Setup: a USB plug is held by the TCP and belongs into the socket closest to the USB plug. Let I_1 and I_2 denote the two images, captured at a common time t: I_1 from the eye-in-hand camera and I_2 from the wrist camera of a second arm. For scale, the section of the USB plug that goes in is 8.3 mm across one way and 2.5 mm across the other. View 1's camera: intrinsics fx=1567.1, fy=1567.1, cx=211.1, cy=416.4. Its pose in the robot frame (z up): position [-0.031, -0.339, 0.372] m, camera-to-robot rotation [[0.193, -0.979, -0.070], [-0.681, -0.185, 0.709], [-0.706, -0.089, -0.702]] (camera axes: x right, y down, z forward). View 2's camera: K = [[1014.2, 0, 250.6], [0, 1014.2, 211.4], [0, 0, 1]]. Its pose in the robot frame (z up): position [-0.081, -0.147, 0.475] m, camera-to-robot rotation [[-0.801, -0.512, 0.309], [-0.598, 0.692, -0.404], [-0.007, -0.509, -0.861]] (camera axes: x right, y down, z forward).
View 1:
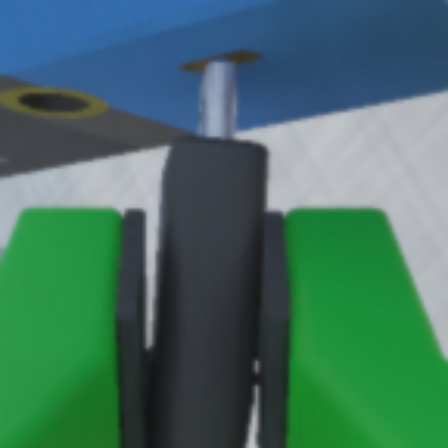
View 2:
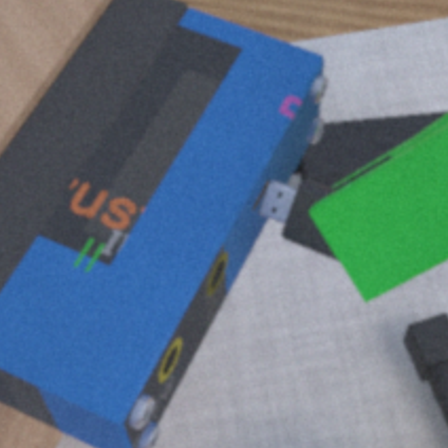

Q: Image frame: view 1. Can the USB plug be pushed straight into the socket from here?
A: No. Turn the USB plug 39° clockwise, as seen from its back end. Then slide it straight in.
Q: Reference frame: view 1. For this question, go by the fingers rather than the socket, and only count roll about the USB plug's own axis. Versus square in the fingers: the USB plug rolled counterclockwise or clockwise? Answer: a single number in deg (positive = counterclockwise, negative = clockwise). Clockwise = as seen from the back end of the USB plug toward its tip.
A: -5
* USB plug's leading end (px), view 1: (219, 73)
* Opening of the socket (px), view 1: (220, 61)
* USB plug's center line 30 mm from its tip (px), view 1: (196, 435)
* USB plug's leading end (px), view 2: (265, 196)
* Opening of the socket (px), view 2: (261, 195)
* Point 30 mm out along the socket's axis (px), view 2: (386, 245)
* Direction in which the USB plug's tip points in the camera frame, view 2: [-0.90, -0.37, 0.23]
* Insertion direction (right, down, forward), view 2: [-0.90, -0.37, 0.22]
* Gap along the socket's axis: 0.0010 m
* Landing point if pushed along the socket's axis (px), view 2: (261, 195)
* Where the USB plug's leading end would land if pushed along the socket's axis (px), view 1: (220, 61)
